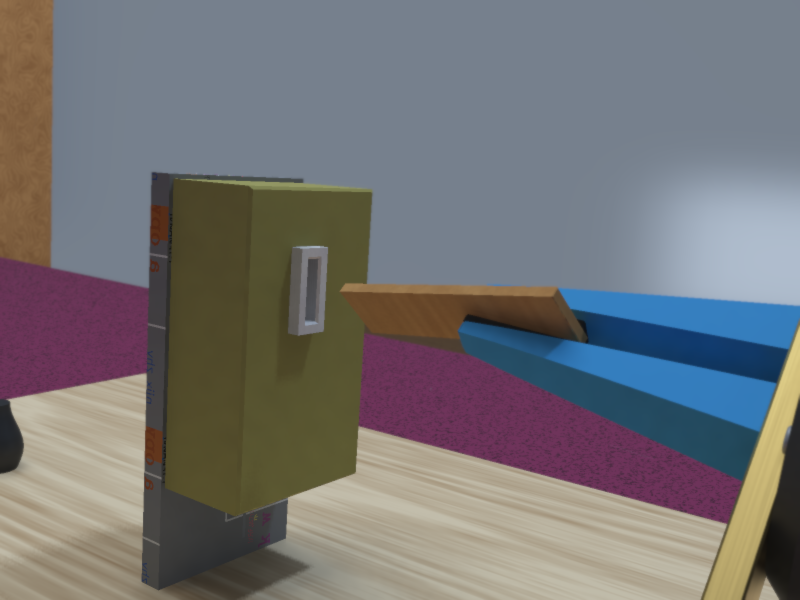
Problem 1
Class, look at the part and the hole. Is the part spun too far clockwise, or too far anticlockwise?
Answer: anticlockwise
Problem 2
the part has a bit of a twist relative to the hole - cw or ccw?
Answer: ccw
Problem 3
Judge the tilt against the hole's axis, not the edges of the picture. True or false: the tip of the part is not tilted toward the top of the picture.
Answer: True
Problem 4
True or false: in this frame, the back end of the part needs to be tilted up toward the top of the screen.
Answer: False
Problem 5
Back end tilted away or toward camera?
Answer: toward
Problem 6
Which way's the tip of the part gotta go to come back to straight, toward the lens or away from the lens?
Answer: Toward
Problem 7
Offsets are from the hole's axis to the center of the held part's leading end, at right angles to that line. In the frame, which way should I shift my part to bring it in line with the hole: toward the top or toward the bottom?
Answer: top
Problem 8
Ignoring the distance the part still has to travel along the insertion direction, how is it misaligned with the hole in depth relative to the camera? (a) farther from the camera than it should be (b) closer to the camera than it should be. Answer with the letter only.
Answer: a
